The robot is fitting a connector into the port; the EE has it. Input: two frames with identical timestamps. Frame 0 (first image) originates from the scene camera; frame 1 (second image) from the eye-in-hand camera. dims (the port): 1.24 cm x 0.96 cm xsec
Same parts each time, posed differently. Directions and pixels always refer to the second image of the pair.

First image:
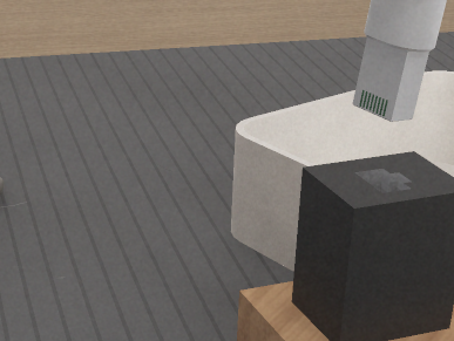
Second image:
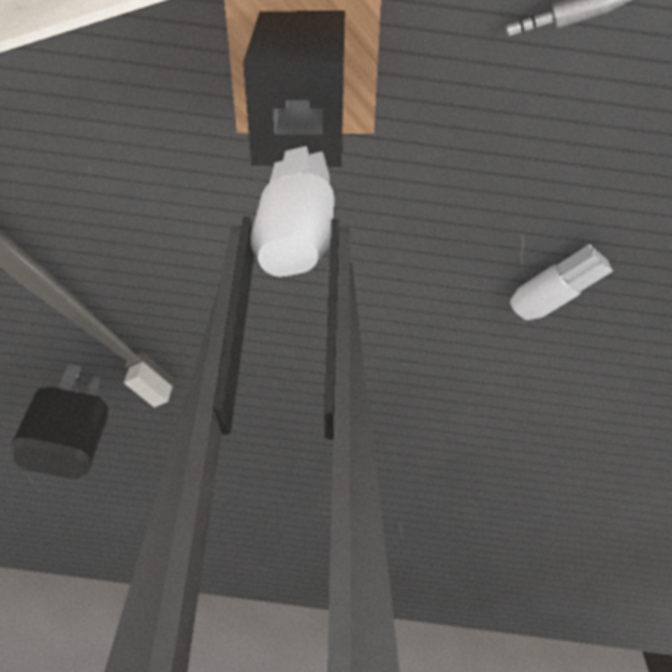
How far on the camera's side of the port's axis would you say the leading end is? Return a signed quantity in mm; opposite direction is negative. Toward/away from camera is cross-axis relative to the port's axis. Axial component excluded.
-3.3

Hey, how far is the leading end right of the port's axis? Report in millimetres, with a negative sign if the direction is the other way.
2.5

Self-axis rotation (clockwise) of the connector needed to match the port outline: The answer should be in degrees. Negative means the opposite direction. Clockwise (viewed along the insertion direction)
14.9

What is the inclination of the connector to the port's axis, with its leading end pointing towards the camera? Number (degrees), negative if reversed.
-7.5

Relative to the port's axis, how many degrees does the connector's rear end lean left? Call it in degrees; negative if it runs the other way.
1.3
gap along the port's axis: 16.9 mm

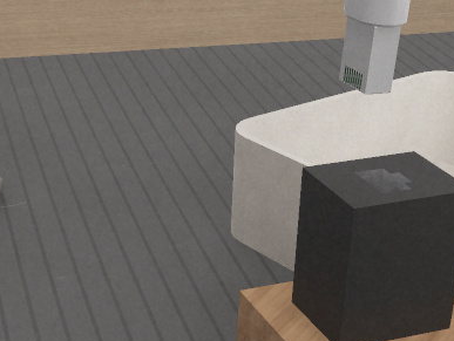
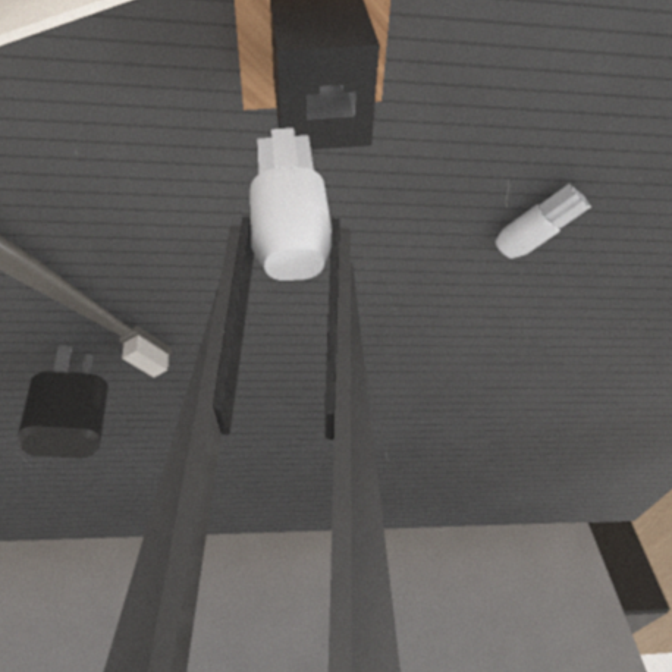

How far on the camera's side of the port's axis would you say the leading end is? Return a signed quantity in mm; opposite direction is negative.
2.5

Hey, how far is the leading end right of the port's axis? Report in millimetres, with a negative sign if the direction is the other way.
-13.0

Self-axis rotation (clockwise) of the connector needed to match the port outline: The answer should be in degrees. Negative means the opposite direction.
0.7

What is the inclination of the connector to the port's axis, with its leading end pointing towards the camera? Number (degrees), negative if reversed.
-3.3

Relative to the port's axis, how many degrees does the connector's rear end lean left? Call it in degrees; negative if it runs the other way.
0.5
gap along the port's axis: 17.4 mm

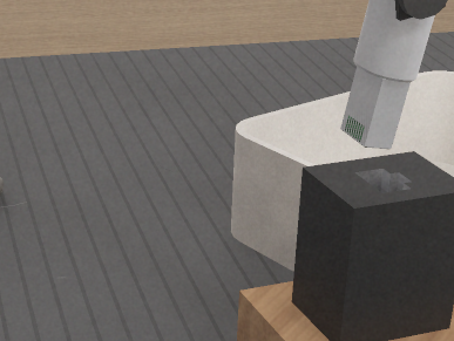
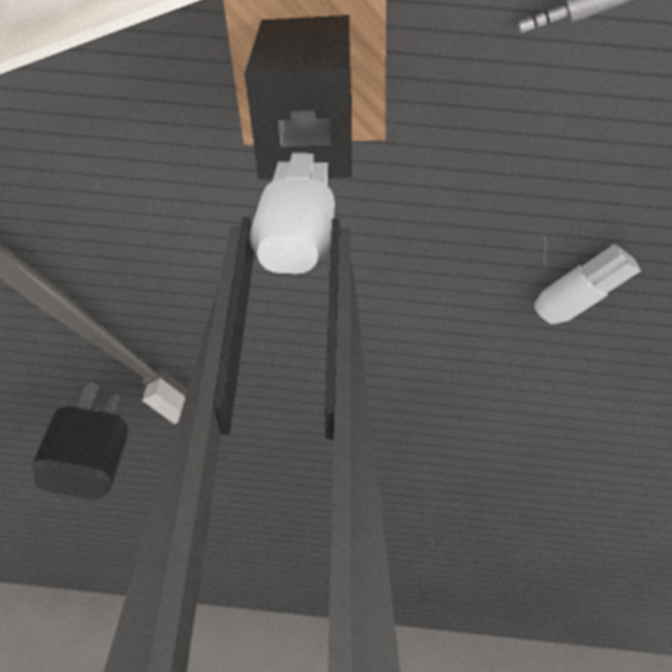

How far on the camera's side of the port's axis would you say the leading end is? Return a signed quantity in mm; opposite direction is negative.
-5.6

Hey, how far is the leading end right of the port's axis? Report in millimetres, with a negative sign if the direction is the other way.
0.9

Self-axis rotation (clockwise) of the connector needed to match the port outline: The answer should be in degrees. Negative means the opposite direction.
-2.8

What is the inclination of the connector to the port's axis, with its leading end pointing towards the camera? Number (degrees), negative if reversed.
-10.4

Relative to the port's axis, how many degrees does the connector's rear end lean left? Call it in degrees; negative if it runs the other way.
1.9
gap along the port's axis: 10.4 mm

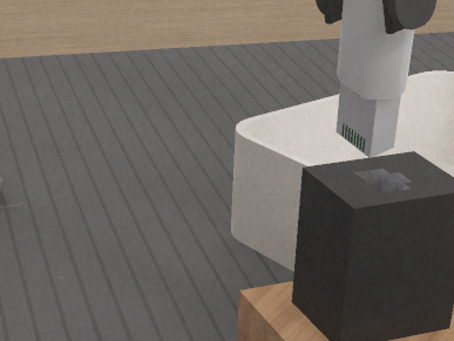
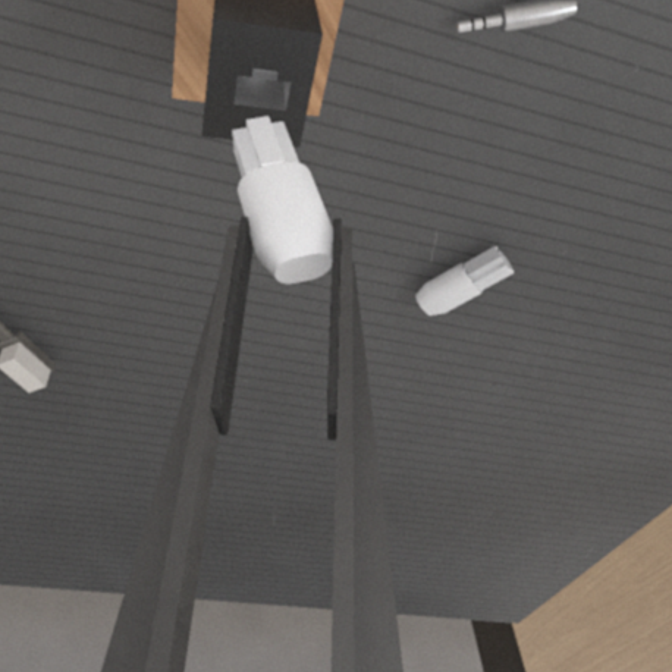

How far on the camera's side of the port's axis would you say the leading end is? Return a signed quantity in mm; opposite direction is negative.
-5.5

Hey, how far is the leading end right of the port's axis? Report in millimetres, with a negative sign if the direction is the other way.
-1.2

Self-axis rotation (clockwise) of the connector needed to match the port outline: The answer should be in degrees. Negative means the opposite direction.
11.4

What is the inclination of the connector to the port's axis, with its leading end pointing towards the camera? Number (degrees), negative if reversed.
10.3

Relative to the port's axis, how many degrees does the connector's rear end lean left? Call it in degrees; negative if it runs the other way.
-11.8
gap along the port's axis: 10.0 mm
